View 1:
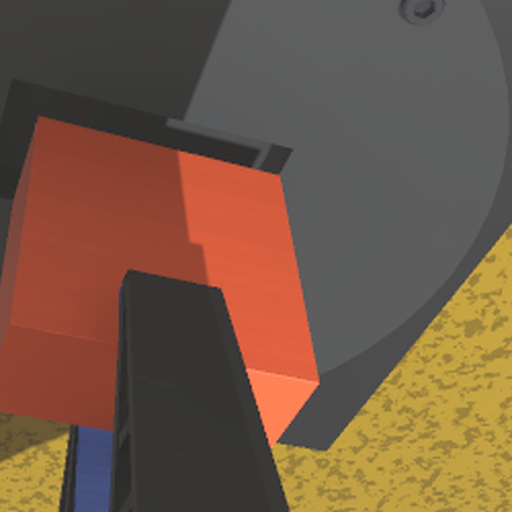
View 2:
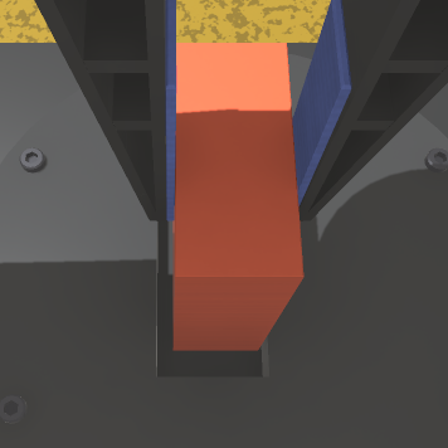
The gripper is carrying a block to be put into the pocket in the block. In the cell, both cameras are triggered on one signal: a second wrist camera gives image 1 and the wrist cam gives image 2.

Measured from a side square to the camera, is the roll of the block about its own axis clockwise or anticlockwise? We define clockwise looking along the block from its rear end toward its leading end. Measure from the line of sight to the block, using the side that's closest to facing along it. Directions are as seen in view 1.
clockwise
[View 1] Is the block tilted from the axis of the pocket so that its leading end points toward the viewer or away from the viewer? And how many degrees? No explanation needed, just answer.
0°
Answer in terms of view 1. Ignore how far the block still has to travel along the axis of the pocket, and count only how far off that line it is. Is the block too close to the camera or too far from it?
Too far
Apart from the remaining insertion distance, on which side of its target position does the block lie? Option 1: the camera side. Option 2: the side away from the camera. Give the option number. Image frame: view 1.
2
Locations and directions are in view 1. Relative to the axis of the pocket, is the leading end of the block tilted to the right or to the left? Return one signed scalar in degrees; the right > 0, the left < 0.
0
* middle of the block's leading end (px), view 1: [145, 186]
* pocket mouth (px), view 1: [134, 171]
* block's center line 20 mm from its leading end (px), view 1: [146, 265]
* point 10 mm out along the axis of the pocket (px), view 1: [135, 207]
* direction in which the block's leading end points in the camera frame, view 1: [-0.01, -0.66, 0.75]
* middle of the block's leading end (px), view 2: [213, 263]
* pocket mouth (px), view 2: [210, 276]
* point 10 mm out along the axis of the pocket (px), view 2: [213, 259]
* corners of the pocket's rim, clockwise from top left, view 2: [157, 185], [259, 185], [269, 377], [155, 377]
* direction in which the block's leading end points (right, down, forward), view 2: [0.00, 0.27, 0.96]
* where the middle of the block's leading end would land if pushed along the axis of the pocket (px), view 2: [212, 268]
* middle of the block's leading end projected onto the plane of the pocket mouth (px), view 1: [145, 176]
